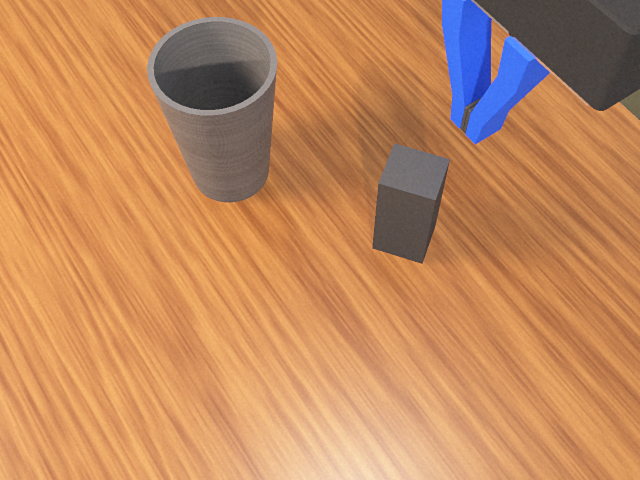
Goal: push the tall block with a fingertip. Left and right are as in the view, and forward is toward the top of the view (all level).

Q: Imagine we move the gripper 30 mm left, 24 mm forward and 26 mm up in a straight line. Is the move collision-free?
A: Yes.
